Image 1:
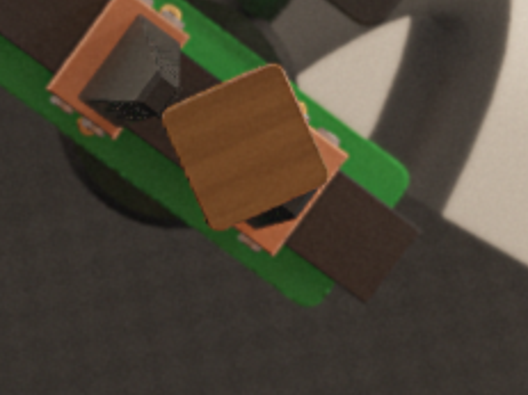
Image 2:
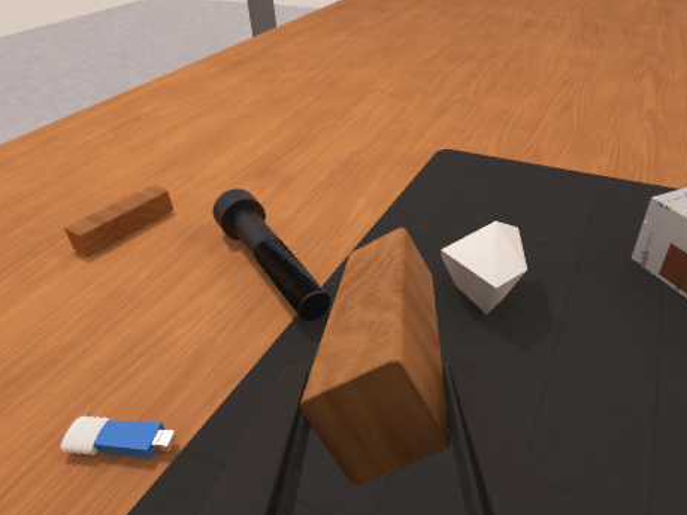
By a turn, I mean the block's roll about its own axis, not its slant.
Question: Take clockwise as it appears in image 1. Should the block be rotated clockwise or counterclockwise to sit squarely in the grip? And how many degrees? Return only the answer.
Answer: counterclockwise, 29°

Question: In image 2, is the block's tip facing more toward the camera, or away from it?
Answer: away
